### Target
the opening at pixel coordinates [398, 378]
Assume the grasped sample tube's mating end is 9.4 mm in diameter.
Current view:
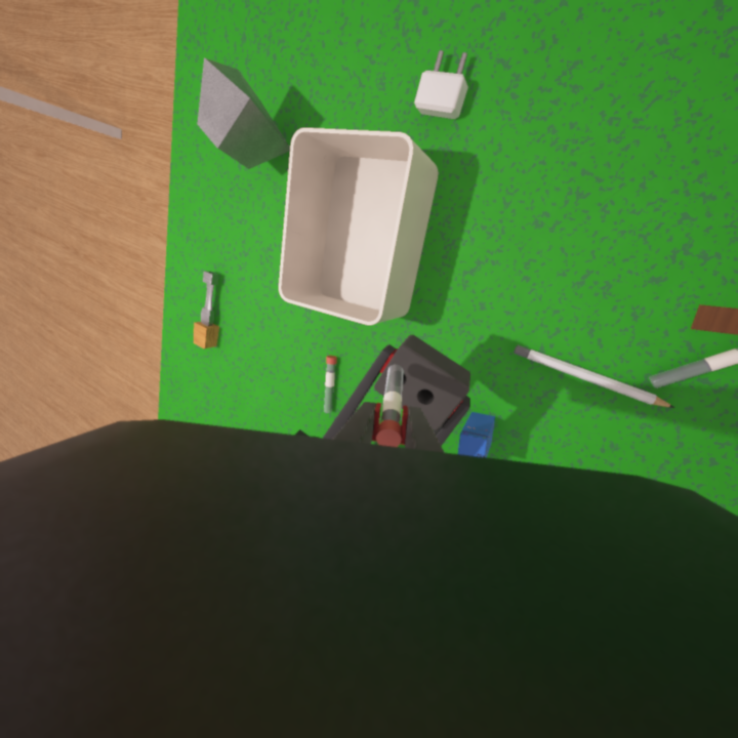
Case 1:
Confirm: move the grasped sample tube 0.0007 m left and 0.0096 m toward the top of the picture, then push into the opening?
Not yet. That move goes the wrong way. Swing the grasped sample tube's back end 11 degrees left and 9 degrees toward the top of the picture, pivoting on its leading end. Shift the grasped sample tube 0.0007 m left and 0.0096 m toward the bottom of the picture. Then push it straight in.
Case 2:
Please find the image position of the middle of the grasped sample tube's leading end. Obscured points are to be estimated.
(395, 370)
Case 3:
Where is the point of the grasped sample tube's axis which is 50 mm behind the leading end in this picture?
(390, 418)
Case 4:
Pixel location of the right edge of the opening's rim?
(406, 379)
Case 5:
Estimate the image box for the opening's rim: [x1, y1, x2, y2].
[390, 370, 406, 386]
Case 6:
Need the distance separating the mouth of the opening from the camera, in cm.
22.7 cm
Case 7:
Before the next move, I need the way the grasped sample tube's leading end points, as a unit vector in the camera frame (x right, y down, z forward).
[0.12, -0.47, 0.88]
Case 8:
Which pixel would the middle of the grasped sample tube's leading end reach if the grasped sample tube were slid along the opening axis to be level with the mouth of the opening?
(399, 365)
